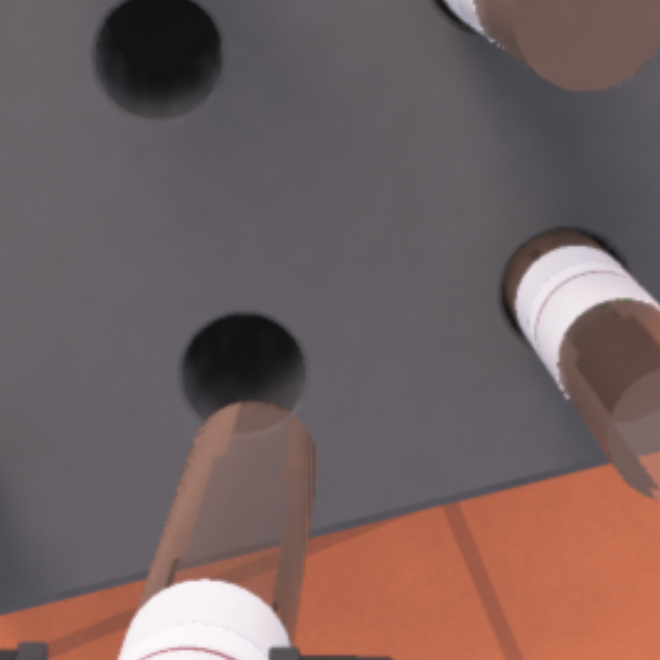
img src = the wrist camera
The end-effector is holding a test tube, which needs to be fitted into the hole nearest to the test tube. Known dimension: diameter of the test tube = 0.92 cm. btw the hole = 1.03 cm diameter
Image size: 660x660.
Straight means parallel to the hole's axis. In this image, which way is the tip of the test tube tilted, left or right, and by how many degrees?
Right, 5.9 degrees

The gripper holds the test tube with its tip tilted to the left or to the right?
The tip is tilted to the right.
